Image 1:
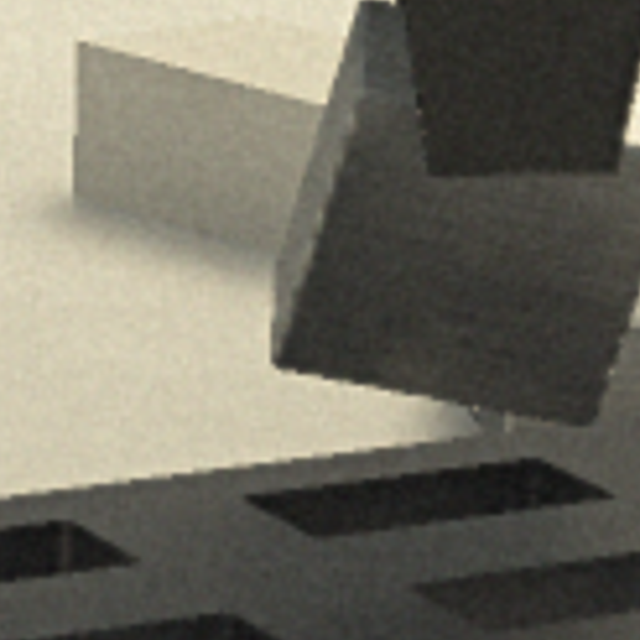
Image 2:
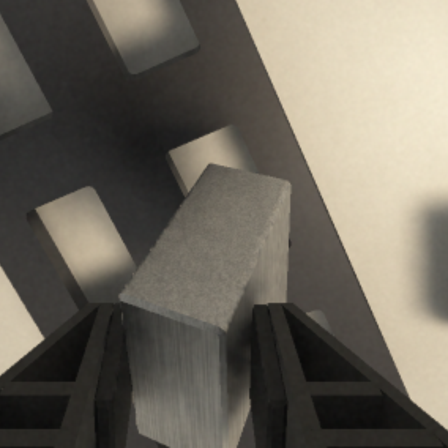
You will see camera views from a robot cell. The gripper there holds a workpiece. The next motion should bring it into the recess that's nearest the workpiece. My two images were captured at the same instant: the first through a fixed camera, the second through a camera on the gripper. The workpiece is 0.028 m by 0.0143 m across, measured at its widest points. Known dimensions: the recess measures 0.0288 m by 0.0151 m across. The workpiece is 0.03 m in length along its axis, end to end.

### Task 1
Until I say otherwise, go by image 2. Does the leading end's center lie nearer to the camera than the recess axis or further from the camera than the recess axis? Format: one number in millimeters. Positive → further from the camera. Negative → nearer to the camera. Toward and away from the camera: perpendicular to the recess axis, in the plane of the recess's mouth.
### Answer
0.5
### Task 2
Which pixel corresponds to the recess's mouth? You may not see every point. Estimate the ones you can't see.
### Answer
(229, 201)
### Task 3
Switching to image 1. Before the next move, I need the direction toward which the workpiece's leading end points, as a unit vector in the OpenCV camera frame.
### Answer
[-0.34, 0.81, 0.49]
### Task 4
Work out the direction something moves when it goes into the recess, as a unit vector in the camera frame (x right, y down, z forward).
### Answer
[-0.05, 0.99, 0.16]
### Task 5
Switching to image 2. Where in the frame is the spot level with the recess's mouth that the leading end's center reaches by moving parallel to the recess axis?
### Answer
(242, 201)
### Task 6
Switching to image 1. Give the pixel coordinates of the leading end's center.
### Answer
(432, 351)
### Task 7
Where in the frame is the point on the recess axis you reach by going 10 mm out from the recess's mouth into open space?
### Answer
(432, 383)
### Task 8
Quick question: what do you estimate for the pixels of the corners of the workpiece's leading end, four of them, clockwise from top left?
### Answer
(279, 275), (583, 334), (585, 428), (275, 369)
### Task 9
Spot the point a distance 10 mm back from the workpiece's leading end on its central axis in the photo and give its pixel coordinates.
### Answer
(462, 261)
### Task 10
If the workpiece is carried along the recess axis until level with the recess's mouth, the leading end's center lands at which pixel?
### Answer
(429, 489)
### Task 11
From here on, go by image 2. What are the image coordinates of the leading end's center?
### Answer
(248, 235)
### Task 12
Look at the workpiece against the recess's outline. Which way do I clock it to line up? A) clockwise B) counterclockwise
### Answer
B
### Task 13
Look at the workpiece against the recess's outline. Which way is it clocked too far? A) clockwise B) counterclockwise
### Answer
A
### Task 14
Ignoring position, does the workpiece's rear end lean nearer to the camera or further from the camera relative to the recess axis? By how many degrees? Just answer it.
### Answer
9° further
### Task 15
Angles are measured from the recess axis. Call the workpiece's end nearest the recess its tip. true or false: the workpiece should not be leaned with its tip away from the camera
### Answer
false
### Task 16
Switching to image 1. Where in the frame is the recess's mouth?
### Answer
(429, 497)
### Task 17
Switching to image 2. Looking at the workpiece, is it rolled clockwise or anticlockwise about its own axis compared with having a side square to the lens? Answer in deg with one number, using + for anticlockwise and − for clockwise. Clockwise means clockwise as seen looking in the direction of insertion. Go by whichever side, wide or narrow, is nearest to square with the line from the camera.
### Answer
19
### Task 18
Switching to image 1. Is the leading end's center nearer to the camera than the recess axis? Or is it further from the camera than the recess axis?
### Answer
further
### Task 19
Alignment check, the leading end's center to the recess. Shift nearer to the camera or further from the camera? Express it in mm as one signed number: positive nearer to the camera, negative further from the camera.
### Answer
2.5
